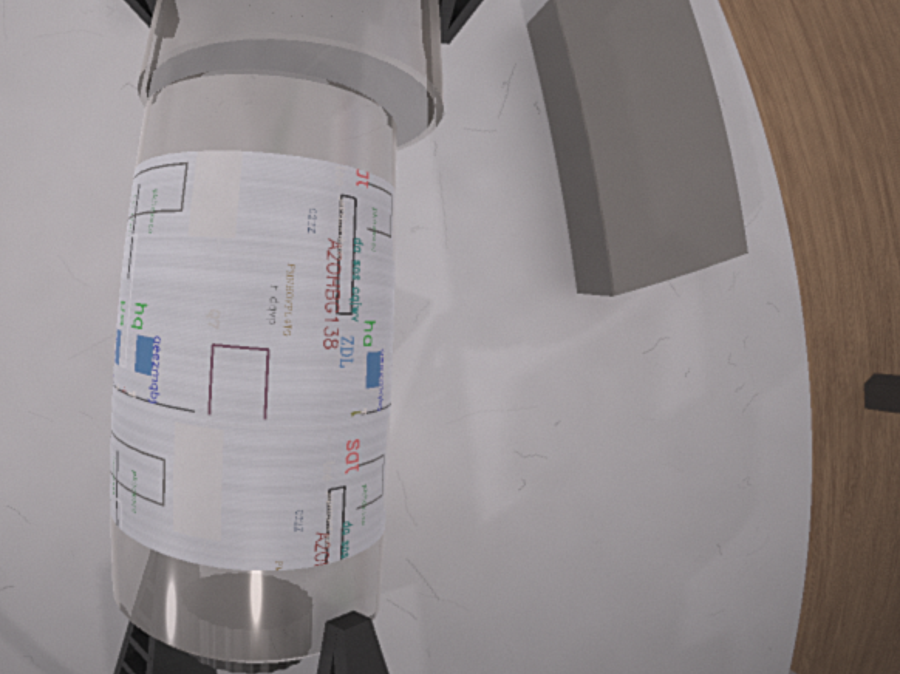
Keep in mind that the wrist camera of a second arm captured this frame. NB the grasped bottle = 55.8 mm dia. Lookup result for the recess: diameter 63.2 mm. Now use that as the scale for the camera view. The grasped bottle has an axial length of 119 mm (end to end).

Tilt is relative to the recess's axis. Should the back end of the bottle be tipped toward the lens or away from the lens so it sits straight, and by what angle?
Toward the lens, 2°

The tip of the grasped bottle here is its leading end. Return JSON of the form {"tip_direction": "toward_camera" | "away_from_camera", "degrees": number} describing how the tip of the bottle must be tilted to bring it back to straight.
{"tip_direction": "away_from_camera", "degrees": 2}

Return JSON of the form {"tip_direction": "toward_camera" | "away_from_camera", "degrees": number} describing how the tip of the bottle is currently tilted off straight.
{"tip_direction": "toward_camera", "degrees": 2}

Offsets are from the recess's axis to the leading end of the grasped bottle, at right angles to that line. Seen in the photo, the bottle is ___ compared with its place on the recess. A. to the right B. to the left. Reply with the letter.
B

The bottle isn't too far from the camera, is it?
Yes, it is.

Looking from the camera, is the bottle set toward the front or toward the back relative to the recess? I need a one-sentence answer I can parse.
It is set toward the back.

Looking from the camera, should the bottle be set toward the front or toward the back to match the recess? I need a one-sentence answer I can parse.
It should be set toward the front.
